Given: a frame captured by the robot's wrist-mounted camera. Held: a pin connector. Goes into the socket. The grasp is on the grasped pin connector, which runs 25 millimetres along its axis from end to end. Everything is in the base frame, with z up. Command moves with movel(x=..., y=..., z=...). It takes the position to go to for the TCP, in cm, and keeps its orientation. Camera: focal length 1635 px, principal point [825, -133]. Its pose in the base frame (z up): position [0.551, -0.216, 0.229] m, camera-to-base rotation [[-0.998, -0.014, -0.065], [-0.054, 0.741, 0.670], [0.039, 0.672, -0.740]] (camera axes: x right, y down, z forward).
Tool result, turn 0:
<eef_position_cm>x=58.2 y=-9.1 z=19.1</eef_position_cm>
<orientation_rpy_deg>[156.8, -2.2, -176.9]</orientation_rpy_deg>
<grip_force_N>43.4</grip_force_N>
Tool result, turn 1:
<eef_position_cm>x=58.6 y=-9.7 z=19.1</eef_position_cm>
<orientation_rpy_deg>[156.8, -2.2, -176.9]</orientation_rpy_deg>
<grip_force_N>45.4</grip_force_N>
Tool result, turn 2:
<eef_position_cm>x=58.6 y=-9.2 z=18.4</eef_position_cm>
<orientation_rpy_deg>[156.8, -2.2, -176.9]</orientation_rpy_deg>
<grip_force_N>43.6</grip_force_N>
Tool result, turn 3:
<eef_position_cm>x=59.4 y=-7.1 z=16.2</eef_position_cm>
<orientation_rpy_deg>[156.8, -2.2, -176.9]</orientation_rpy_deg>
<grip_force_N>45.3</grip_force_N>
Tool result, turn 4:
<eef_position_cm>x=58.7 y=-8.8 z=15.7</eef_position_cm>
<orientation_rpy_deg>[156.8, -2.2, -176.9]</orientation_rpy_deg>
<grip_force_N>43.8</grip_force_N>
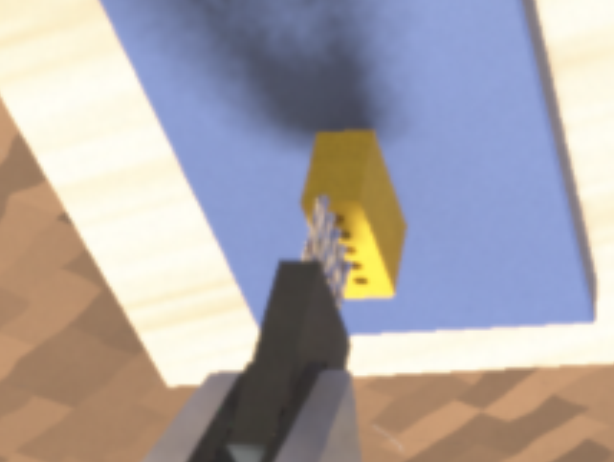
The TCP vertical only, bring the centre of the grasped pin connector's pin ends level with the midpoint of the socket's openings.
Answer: movel(x=58.7, y=-8.8, z=15.5)
